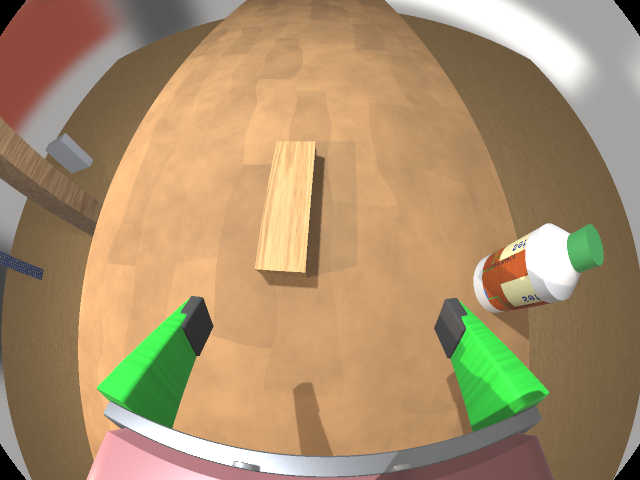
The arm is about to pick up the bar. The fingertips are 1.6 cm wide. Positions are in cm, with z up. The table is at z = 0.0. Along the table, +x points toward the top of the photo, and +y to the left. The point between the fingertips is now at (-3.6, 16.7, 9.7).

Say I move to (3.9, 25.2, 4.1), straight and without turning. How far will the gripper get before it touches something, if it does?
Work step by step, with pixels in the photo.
Path of the gripper's tip: (323, 319) to (215, 217)
Height above the table: 9.7 cm to 4.1 cm
Nothing is in the way.
Answer: All the way
